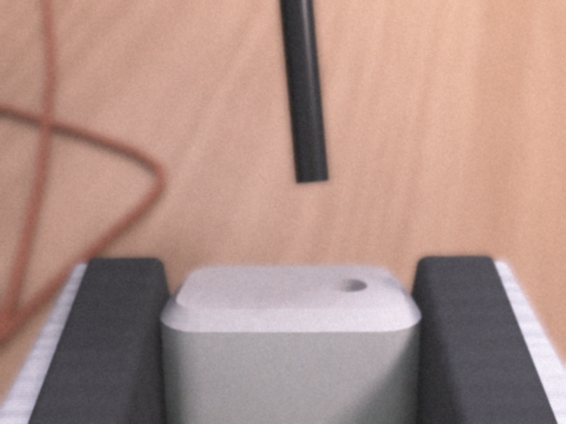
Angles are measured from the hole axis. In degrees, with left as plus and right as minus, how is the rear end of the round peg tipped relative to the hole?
+5.5°
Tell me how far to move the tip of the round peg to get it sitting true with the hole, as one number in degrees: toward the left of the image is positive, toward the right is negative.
5.5°
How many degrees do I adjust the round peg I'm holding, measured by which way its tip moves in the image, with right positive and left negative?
-5.5°
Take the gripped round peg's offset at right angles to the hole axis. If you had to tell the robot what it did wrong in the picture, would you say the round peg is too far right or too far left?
I'd say it's too far left.
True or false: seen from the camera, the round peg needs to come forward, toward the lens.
True
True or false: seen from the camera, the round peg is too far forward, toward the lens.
False
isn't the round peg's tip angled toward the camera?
yes
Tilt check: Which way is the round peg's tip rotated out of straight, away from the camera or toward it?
The tip is rotated 8.1° toward the camera.
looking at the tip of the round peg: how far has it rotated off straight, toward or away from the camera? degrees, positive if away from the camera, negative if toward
-8.1°
